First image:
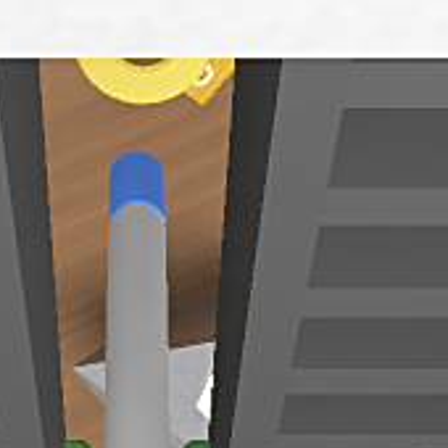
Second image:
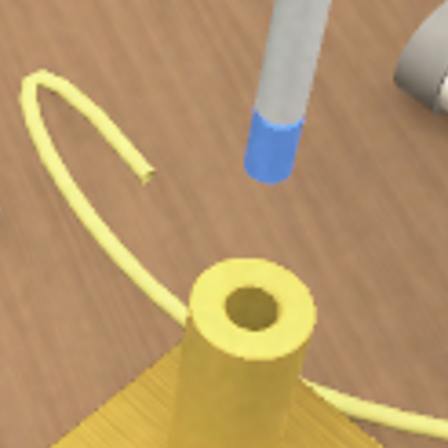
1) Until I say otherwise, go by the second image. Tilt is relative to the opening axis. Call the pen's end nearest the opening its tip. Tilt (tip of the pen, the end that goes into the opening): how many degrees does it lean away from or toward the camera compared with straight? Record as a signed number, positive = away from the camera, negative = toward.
-2.1°
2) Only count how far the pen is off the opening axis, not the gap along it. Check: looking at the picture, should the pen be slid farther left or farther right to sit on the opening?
Farther right
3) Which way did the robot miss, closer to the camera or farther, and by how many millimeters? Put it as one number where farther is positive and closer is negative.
+2 mm
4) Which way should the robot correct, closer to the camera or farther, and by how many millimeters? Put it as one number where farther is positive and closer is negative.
-2 mm
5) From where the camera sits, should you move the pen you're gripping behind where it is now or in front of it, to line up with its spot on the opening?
In front
